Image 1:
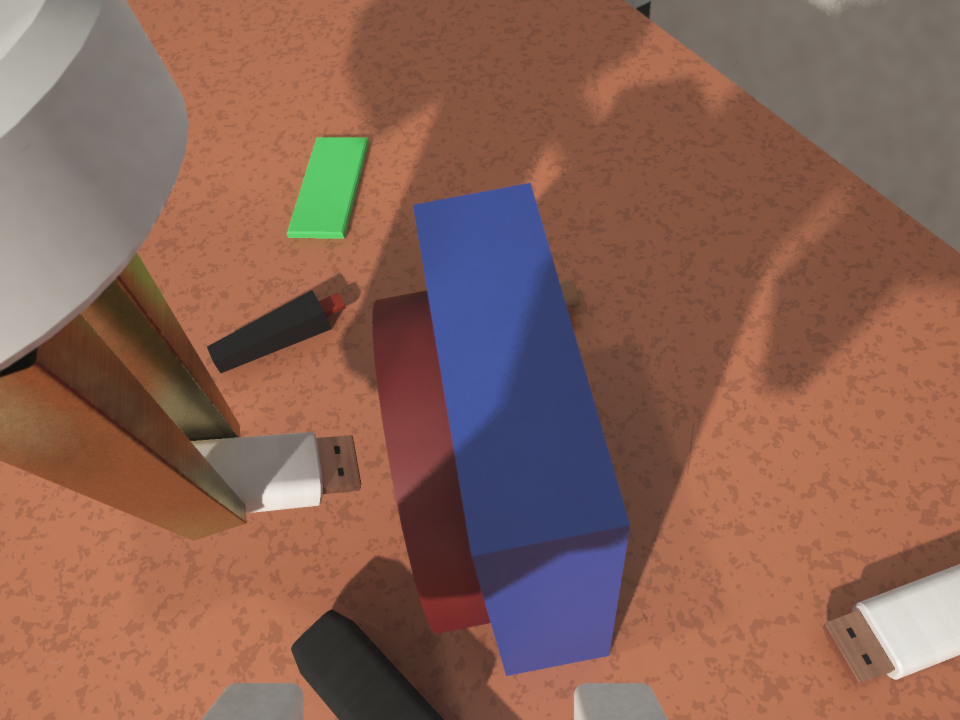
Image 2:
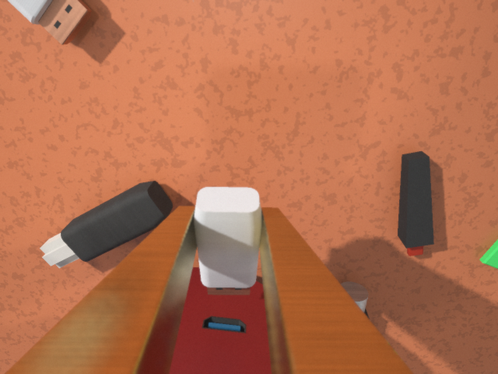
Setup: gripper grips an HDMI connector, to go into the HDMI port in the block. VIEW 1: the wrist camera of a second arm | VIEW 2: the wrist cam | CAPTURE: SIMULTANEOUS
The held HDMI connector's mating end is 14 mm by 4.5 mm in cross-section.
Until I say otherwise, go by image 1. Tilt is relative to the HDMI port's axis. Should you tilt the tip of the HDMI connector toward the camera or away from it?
toward
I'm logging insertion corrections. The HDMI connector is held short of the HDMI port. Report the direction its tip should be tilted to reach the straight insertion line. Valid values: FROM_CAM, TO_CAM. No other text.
TO_CAM
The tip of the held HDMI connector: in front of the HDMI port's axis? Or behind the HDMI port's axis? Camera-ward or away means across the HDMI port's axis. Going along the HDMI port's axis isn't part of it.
behind
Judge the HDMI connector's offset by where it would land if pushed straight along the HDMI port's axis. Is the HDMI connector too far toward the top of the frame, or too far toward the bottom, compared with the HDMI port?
Too far toward the bottom
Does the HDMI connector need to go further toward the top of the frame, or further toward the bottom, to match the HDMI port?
Further toward the top
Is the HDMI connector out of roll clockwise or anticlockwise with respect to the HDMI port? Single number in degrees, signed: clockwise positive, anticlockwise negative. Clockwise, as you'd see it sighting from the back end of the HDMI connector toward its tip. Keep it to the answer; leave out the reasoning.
-4.2
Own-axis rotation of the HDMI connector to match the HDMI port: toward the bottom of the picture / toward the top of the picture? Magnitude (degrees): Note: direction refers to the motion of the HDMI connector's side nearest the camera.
4.2 degrees down
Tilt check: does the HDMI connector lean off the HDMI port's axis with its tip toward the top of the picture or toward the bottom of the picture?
down
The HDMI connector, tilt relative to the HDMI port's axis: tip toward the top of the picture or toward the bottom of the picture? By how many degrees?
5.7 degrees down
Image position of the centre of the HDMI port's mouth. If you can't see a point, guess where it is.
[410, 448]
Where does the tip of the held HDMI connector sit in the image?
[356, 464]
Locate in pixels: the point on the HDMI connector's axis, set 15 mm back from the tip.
[292, 470]
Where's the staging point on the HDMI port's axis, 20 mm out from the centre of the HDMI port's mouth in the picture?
[327, 464]
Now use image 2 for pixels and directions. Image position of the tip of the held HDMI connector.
[229, 289]
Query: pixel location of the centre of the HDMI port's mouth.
[224, 324]
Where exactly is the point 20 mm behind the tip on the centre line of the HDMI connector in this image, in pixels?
[228, 255]
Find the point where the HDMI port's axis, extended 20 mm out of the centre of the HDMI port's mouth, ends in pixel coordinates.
[229, 279]
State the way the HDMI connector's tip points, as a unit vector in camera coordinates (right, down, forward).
[-0.03, 0.71, 0.70]
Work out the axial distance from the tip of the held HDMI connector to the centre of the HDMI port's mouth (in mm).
14
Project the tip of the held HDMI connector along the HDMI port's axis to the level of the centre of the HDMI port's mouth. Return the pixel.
[225, 318]
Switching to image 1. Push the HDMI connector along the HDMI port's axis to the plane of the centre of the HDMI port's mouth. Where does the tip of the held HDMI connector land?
[412, 453]
